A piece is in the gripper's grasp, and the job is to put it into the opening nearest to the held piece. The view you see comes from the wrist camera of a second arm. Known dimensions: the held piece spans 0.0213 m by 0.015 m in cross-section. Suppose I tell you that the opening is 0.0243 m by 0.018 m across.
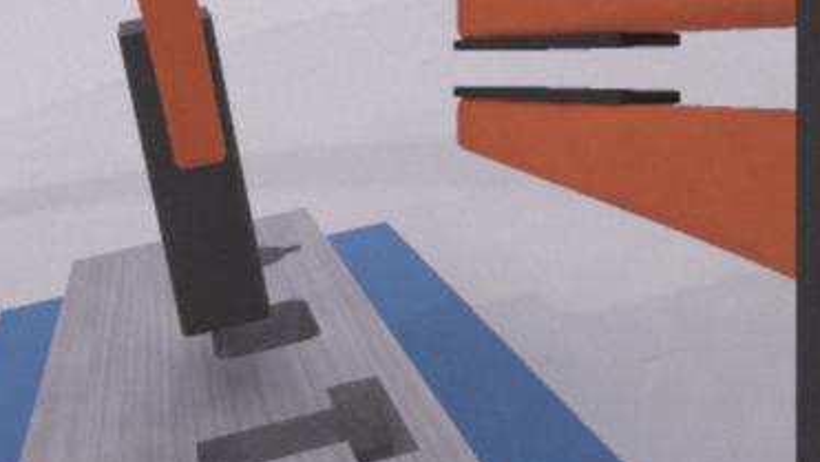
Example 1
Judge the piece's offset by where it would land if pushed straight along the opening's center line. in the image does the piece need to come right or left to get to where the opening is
right
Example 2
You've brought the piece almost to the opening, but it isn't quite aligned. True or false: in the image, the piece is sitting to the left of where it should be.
True
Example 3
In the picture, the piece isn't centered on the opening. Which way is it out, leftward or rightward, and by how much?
Leftward, 6.0 mm
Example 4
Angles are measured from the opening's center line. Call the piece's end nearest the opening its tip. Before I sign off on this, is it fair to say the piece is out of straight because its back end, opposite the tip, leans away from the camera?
No
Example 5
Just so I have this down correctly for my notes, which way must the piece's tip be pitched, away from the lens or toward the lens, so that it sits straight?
Toward
